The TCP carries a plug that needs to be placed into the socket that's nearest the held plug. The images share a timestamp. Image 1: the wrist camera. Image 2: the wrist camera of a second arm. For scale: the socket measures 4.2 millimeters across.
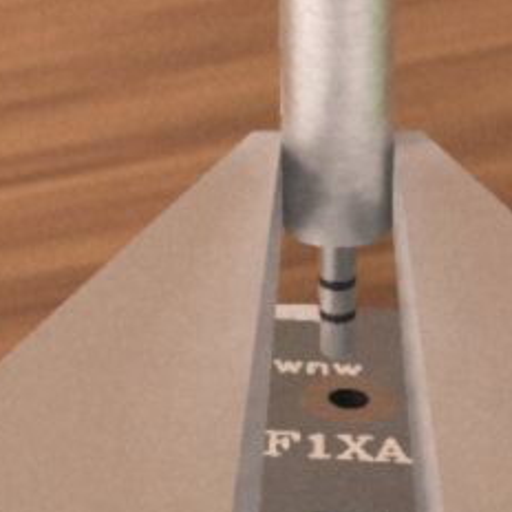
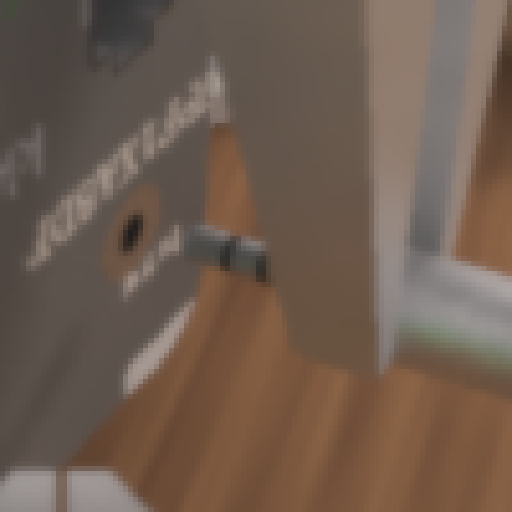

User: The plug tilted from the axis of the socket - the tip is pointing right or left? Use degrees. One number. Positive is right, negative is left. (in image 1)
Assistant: 4
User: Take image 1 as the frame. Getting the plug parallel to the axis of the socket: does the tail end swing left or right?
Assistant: right
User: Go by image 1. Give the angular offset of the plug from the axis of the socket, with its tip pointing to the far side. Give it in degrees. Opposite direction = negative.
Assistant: 4
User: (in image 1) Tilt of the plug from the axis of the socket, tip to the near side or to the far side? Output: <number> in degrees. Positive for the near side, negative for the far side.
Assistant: -4
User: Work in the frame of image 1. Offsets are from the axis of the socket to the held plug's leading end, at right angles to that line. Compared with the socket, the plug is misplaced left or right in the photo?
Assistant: Left
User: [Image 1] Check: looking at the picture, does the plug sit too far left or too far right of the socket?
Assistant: Too far left
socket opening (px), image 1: [348, 399]
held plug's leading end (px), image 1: [337, 352]
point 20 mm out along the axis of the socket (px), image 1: [363, 211]
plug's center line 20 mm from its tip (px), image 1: [337, 163]
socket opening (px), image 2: [131, 233]
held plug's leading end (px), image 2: [188, 240]
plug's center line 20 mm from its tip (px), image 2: [388, 301]
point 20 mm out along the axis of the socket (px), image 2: [320, 312]
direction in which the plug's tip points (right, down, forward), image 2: [-0.86, -0.31, 0.41]
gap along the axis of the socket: 5.3 mm
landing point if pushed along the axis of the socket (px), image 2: [139, 220]
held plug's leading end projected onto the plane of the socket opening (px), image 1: [334, 401]
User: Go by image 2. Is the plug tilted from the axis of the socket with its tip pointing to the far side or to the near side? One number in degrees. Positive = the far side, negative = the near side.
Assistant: 0
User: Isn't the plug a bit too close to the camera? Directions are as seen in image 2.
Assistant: No
